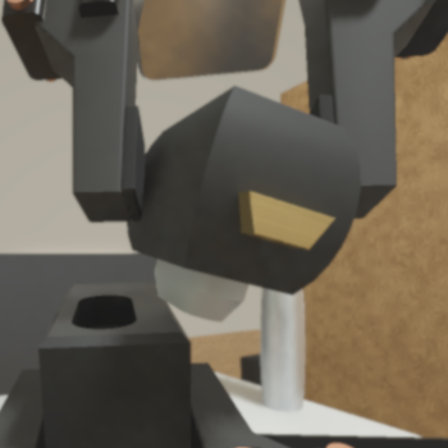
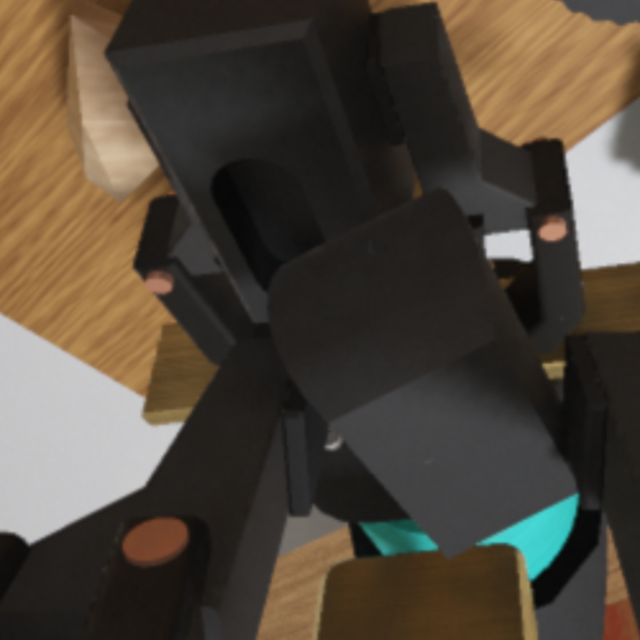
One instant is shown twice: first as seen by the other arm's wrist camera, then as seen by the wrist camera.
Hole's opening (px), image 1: (104, 309)
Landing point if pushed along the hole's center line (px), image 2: (402, 259)
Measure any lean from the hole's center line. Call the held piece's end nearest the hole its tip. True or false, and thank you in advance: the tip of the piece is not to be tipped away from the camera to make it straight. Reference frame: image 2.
True
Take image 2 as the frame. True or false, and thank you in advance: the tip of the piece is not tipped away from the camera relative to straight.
False
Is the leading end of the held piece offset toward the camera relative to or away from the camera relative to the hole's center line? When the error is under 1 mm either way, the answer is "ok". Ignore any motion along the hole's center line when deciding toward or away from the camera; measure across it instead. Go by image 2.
Away
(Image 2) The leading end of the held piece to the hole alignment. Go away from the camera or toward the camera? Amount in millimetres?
Toward, 2 mm
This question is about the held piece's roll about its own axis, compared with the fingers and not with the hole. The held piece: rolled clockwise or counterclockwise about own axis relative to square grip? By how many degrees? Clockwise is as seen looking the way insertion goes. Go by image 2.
Counterclockwise, 22°
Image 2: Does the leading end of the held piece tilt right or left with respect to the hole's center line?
Left
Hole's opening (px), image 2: (278, 237)
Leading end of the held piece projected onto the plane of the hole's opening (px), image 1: (187, 316)
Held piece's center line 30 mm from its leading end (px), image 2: (463, 445)
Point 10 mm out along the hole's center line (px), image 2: (266, 294)
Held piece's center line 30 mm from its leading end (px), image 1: (234, 141)
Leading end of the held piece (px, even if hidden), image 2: (402, 269)
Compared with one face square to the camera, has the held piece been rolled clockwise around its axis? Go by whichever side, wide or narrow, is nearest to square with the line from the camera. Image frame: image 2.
No
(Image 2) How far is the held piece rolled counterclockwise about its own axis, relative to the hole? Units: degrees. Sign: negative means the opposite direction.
10
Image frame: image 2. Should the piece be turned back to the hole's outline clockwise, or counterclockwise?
clockwise
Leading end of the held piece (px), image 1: (187, 307)
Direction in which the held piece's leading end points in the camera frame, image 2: [-0.29, -0.56, 0.78]
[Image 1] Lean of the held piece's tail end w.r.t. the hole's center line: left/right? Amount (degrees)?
Right, 16°
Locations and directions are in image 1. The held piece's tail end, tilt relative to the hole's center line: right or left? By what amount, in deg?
Right, 16°
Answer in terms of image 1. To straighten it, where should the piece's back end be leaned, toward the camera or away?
It should be leaned toward the camera.
